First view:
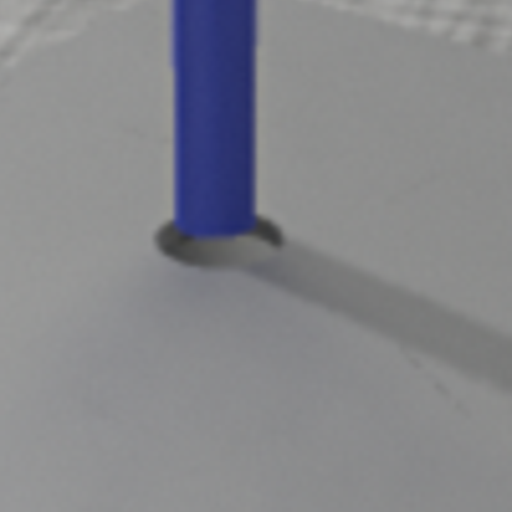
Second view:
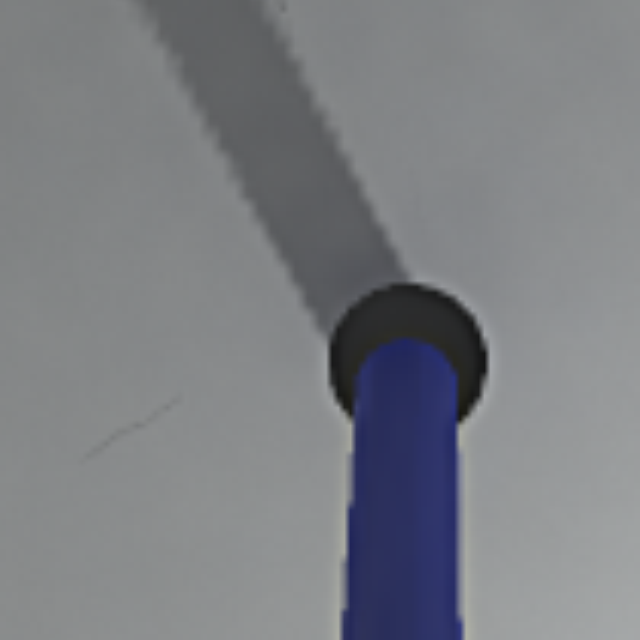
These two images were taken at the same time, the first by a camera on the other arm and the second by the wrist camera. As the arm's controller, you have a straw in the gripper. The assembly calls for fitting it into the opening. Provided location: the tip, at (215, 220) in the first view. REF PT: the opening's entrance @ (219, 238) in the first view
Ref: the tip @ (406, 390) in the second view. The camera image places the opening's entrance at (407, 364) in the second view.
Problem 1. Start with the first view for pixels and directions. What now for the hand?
It's lined up and straight, so guide it straight in.
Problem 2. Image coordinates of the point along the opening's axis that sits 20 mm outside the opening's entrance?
(218, 42)
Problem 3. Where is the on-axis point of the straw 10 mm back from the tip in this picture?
(215, 124)
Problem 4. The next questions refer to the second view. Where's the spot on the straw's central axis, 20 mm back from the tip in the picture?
(404, 492)
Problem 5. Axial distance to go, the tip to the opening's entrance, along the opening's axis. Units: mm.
1.1 mm
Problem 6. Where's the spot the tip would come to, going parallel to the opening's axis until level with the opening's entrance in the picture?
(406, 385)
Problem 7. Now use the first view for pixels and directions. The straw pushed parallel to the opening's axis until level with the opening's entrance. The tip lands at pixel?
(215, 231)
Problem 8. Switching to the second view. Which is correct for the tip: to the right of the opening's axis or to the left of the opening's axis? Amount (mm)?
0.0 mm
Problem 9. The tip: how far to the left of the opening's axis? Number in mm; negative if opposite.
0.0
